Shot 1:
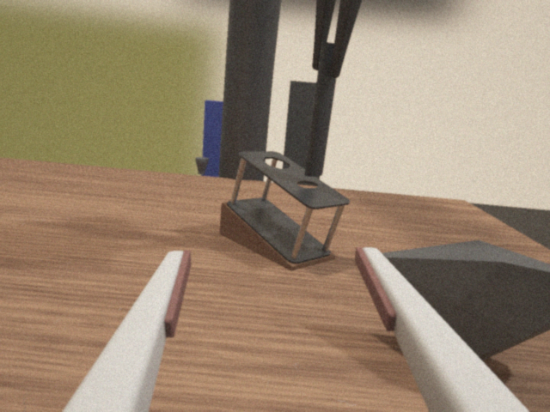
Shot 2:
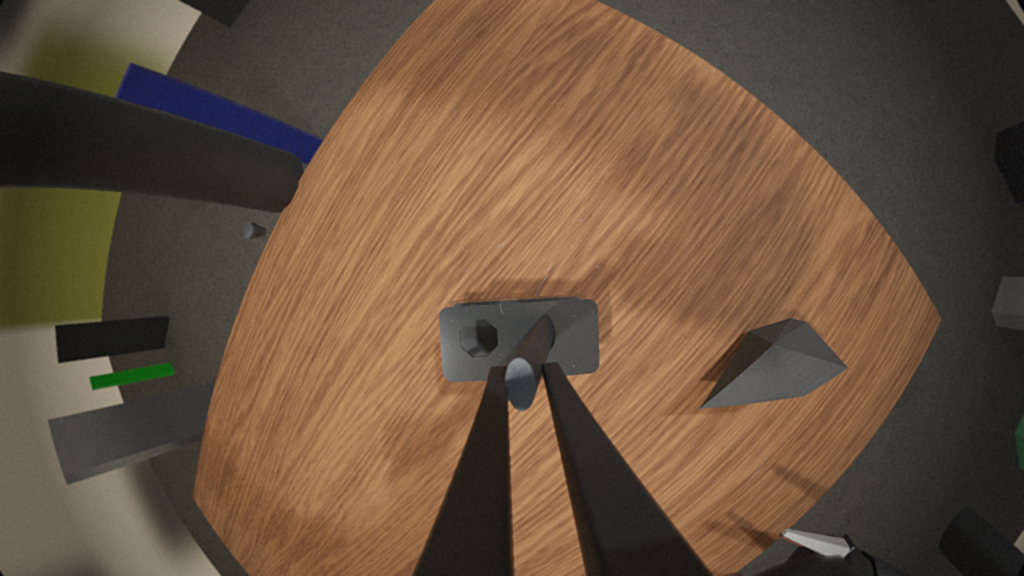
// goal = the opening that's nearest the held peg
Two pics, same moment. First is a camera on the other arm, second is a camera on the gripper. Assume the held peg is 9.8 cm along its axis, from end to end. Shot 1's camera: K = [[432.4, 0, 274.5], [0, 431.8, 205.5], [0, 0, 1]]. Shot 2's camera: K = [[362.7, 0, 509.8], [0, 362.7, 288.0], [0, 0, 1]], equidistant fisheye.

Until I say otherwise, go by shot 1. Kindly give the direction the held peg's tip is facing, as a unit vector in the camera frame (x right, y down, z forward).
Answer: [-0.10, 0.94, 0.33]

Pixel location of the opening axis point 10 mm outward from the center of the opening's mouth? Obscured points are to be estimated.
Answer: (311, 172)

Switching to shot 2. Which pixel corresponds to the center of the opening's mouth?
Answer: (545, 334)

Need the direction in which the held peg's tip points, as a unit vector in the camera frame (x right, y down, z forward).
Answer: [0.18, -0.07, 0.98]

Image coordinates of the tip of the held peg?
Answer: (545, 330)

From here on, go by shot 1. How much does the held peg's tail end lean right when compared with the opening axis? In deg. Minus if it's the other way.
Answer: -10

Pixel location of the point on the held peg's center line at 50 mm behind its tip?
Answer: (322, 110)

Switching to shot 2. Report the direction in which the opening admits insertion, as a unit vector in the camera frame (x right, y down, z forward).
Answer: [-0.01, -0.01, 1.00]

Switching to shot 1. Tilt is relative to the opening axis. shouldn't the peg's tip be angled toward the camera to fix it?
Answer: no

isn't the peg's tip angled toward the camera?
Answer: yes

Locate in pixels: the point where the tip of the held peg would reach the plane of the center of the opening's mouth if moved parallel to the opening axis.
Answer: (310, 183)

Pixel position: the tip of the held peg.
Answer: (313, 174)

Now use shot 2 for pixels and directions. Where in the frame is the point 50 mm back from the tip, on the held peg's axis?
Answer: (536, 350)

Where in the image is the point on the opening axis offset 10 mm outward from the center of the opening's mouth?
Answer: (547, 336)

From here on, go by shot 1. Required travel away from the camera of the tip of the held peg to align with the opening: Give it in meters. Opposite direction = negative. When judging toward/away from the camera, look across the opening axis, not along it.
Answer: -0.0031

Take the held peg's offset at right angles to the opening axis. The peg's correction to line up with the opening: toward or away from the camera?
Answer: Toward

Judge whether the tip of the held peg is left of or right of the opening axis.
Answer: Right

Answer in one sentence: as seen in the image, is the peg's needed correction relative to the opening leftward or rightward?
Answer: Its needed correction is leftward.

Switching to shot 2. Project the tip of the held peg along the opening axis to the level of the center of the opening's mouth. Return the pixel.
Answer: (544, 328)

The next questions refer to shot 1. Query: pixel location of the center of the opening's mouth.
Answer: (307, 184)
